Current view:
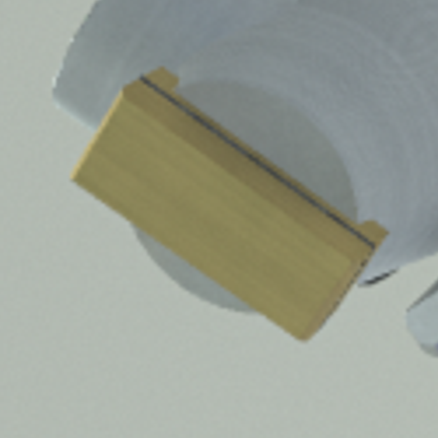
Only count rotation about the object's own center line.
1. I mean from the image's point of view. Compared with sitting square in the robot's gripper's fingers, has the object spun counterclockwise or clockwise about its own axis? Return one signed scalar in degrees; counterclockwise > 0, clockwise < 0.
19
